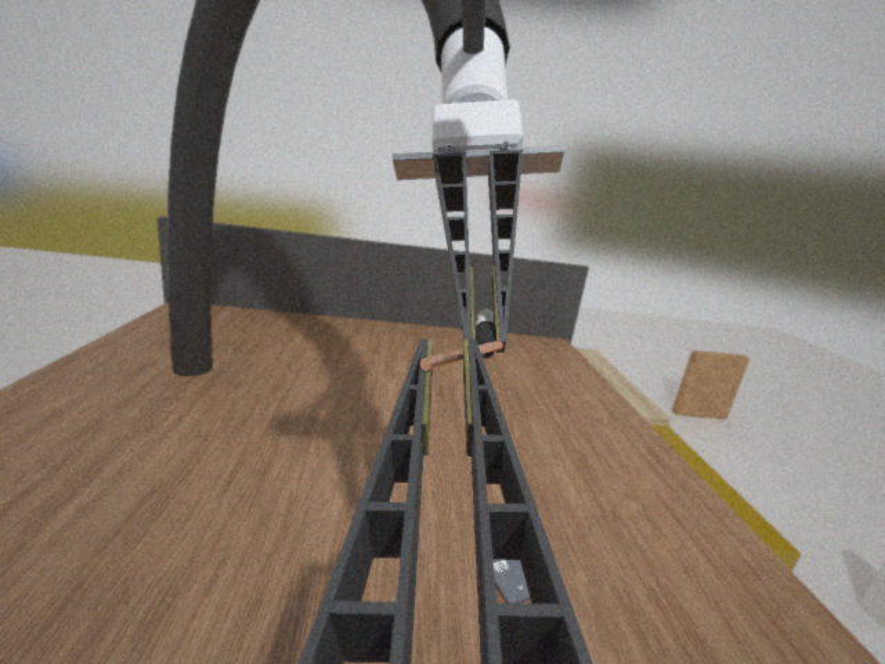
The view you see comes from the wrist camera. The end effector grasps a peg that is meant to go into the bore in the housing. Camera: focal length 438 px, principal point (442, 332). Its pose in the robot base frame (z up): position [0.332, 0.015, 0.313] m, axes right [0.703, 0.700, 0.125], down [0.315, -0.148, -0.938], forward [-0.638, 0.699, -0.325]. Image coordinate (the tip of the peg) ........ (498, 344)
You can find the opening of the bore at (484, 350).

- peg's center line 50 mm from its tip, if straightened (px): (498, 408)
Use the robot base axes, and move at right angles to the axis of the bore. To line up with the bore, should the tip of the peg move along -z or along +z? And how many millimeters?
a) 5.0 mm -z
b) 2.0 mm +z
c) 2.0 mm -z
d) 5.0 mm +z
a
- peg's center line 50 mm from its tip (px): (450, 357)
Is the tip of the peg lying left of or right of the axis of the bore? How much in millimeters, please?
right, 6.6 mm
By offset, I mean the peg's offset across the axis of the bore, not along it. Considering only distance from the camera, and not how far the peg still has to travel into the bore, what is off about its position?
It is too close to the camera
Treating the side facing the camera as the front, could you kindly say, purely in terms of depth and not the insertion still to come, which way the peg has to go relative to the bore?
Toward the back
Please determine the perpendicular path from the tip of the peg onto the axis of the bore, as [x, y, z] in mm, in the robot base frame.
[-5.1, -3.2, -5.0]
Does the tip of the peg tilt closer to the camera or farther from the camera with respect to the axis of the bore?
farther
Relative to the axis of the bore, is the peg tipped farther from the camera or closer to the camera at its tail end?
closer
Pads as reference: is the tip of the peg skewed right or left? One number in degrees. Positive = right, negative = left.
27
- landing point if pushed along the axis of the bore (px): (498, 342)
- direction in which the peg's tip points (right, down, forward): [0.47, -0.07, 0.88]
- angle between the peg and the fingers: 39 degrees
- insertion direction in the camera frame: [0.11, -0.45, 0.88]
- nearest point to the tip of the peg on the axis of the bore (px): (484, 352)
